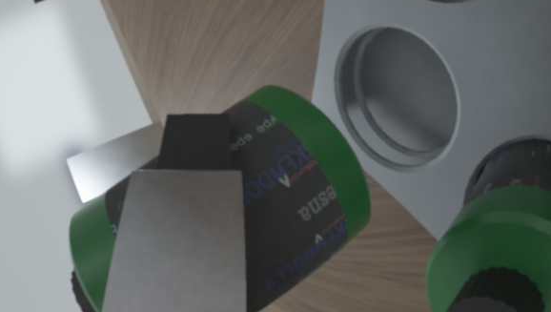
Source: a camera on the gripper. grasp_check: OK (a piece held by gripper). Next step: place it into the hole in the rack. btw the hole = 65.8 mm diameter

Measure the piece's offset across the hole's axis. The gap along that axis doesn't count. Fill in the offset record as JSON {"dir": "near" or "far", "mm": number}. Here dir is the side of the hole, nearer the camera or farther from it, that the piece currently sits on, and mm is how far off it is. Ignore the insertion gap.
{"dir": "far", "mm": 6.0}
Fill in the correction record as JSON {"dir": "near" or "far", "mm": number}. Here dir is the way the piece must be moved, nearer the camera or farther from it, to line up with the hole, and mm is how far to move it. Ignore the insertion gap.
{"dir": "near", "mm": 6.0}
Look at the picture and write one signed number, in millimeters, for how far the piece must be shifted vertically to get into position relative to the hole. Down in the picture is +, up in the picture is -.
-4.6 mm
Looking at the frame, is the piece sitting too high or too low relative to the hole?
Too low
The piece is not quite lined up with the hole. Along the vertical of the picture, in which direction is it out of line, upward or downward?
Downward
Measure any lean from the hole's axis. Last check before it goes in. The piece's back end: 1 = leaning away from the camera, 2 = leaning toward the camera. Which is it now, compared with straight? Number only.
1
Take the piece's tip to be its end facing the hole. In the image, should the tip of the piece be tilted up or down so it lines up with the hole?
down
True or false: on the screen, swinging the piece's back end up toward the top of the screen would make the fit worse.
False
